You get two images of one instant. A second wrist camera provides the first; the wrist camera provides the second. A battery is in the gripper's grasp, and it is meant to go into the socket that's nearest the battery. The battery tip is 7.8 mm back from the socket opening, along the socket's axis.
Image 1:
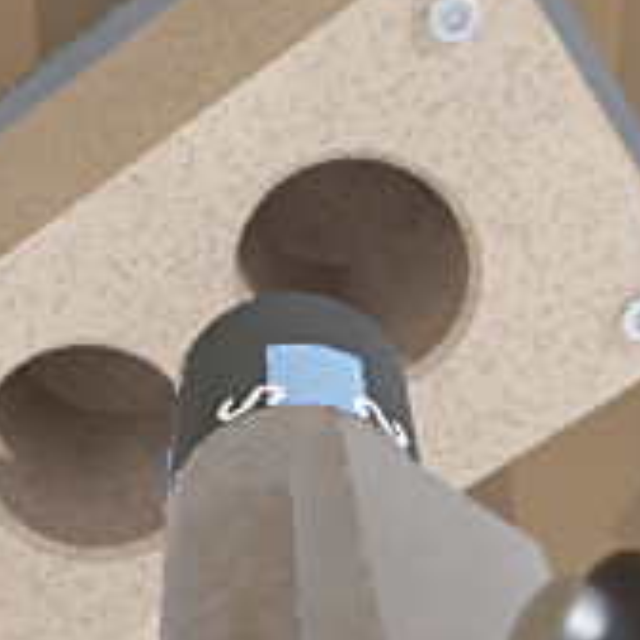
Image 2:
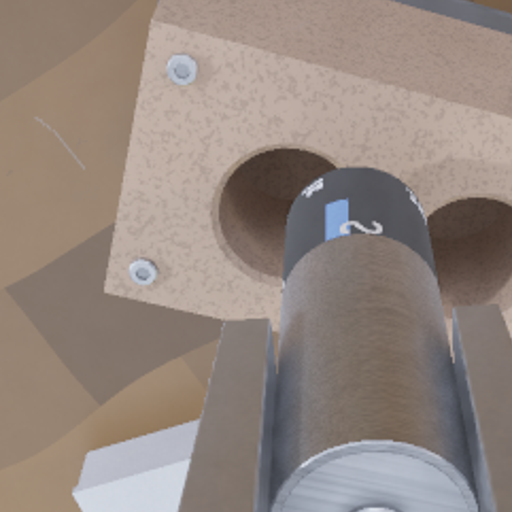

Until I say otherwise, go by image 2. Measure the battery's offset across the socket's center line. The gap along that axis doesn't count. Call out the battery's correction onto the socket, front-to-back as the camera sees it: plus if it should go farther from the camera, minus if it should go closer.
+1.1 mm
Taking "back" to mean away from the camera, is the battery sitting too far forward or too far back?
too far forward
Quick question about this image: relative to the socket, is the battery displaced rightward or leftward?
It's displaced rightward.
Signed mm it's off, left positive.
-10.2 mm
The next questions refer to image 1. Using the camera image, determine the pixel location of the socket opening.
x=352, y=279
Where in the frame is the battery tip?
x=290, y=401
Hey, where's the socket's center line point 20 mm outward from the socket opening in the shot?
x=363, y=367
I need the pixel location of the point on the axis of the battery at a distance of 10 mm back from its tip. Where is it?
x=293, y=450
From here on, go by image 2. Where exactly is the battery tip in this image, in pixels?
x=356, y=233
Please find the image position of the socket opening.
x=288, y=218
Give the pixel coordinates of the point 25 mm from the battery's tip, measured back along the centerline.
x=361, y=313
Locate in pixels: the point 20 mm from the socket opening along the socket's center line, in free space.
x=285, y=277
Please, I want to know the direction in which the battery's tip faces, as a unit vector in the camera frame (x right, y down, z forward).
[-0.03, -0.56, 0.83]
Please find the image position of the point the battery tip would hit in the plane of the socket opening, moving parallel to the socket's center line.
x=355, y=211
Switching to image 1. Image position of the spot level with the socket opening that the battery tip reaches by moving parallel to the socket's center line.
x=288, y=367
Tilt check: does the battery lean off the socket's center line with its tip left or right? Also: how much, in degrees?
0°
